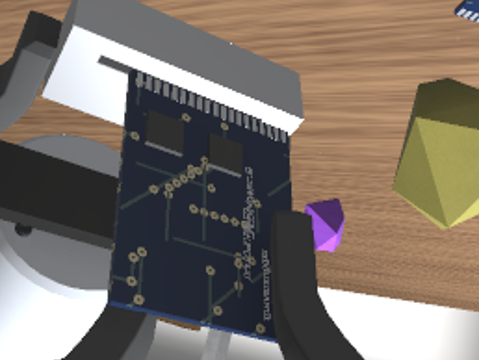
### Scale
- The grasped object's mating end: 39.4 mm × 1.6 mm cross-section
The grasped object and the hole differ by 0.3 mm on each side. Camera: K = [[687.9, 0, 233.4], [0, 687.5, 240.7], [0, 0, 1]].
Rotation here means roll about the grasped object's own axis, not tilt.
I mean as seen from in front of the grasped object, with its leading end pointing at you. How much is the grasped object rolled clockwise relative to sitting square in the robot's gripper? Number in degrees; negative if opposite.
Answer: -30.0

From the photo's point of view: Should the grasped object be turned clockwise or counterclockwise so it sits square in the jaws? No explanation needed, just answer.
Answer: Counterclockwise
